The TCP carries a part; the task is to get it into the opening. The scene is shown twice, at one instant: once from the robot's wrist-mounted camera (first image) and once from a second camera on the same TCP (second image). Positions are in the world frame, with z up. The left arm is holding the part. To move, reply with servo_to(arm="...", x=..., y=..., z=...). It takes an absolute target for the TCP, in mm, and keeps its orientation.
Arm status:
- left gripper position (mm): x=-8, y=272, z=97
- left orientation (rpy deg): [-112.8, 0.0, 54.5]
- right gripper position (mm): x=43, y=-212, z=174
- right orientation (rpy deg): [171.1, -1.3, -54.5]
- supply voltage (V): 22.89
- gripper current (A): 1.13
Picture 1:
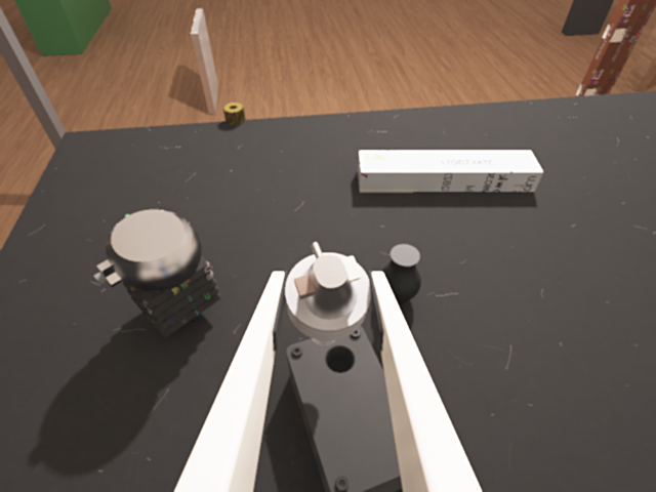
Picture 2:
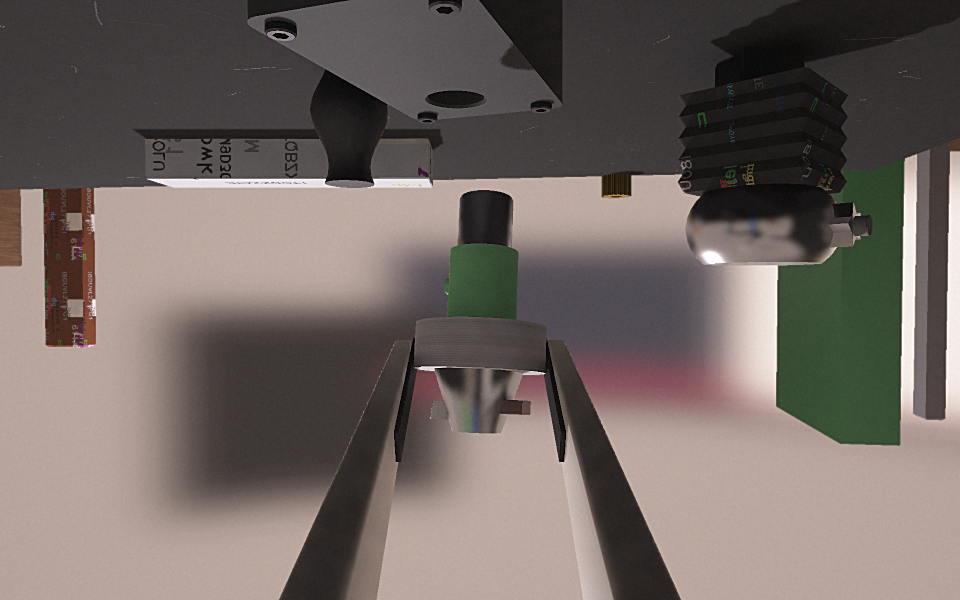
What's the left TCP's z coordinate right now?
97

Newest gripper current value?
1.13 A

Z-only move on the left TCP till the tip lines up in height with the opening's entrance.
servo_to(arm="left", x=-8, y=272, z=71)
